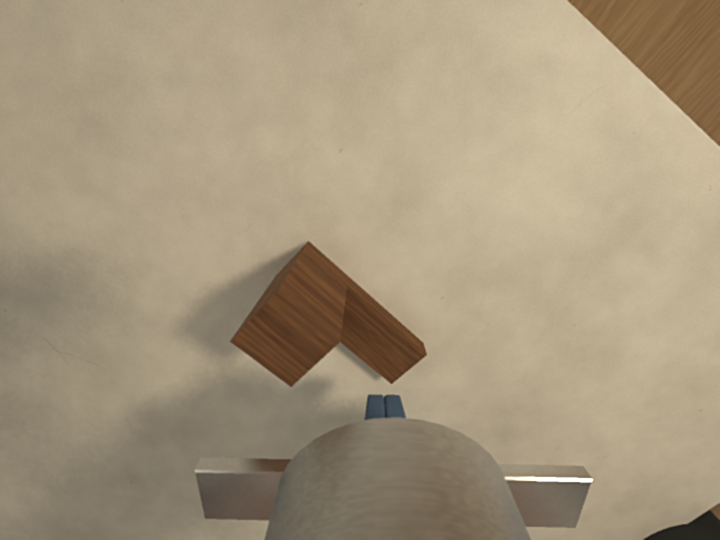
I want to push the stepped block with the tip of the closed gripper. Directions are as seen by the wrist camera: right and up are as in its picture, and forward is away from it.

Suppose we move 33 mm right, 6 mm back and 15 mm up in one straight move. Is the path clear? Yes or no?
Yes

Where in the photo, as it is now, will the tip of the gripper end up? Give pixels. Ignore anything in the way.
(454, 375)

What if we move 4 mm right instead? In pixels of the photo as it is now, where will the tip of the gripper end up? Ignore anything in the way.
(391, 402)

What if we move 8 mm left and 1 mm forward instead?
(366, 401)

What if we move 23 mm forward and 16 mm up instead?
(381, 355)

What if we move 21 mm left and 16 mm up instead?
(340, 368)
